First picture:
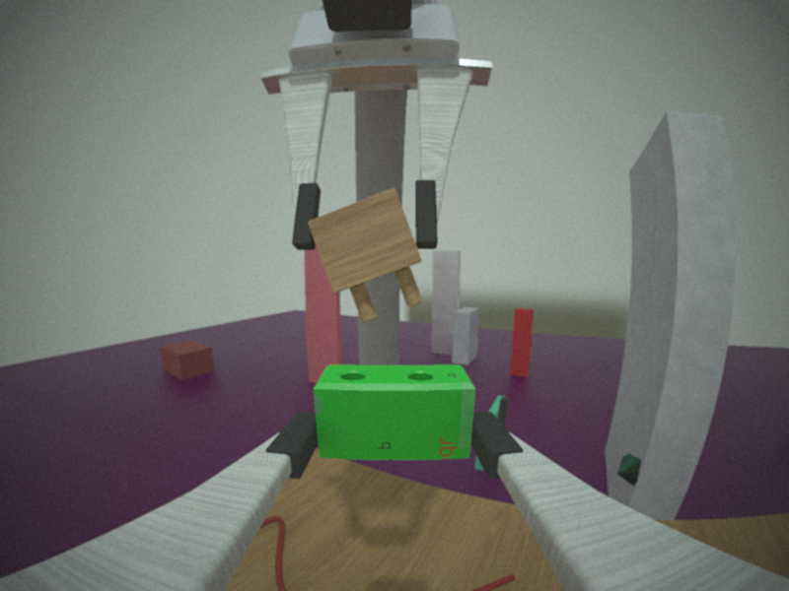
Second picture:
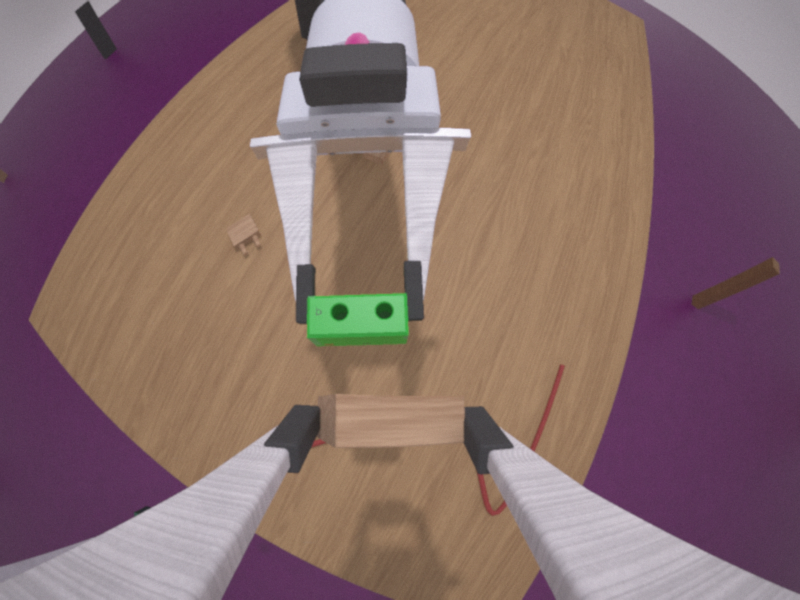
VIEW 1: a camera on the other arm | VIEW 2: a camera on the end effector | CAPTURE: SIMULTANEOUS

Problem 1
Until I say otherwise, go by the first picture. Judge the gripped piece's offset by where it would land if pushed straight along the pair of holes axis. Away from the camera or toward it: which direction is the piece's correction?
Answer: Toward the camera.
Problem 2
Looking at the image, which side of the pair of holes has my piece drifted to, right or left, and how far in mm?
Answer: Right, 1.9 mm
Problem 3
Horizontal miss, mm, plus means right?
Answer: 1.9 mm
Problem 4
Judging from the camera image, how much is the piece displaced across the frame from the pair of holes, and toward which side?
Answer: 1.9 mm toward the right
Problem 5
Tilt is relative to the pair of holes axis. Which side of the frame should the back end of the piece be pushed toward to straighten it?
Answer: Right
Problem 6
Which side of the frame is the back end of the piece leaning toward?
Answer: Left
